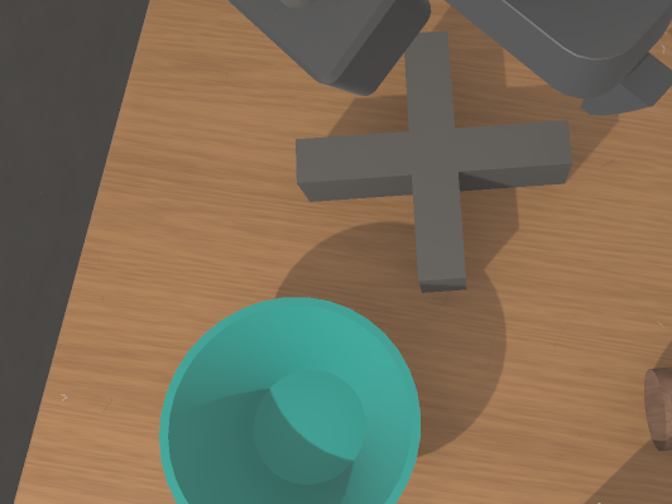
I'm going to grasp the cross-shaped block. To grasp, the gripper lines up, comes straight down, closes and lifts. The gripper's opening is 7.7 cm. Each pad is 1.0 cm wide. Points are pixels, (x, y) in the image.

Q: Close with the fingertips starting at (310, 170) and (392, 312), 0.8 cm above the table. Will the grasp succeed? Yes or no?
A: No
